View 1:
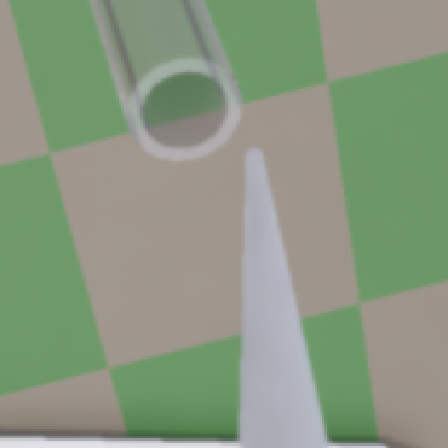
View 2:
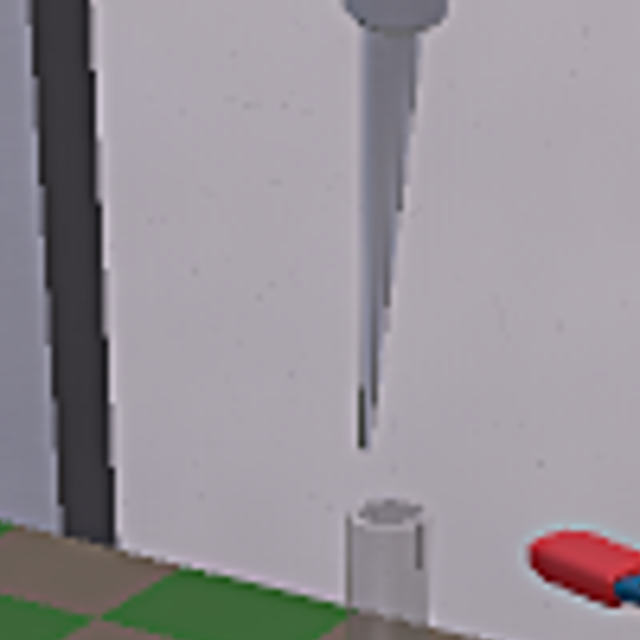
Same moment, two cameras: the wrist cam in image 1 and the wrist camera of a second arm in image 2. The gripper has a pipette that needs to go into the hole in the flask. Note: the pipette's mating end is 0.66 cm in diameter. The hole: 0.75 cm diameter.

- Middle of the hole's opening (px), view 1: [184, 110]
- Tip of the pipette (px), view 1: [254, 155]
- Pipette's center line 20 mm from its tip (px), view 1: [265, 272]
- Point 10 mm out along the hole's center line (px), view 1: [206, 172]
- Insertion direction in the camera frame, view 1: [-0.18, -0.65, 0.74]
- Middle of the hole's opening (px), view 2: [389, 512]
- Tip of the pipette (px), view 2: [365, 448]
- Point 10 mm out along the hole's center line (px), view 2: [390, 432]
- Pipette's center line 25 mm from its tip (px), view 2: [378, 255]
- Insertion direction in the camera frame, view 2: [0.02, 0.86, 0.51]
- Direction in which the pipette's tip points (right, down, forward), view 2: [-0.03, 0.75, 0.66]
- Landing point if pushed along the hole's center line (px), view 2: [364, 500]
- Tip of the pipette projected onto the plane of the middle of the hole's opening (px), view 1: [238, 115]

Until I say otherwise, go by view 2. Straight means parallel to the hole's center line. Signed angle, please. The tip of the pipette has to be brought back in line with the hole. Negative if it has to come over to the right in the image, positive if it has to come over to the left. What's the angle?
-3°

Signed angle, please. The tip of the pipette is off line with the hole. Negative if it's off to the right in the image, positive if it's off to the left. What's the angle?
3°

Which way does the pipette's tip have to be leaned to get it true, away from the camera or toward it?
Toward

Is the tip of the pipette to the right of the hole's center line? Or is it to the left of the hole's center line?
Left

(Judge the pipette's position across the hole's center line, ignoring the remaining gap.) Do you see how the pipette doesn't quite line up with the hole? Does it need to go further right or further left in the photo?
It needs to go further right.

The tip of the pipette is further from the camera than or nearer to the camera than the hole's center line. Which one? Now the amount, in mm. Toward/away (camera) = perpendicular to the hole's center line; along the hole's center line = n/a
3.8 mm further

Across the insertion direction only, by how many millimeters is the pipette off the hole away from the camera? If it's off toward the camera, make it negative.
+3.8 mm

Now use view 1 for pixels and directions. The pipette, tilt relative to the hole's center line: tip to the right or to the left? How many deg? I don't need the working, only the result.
7° right

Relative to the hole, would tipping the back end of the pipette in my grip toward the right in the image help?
Yes
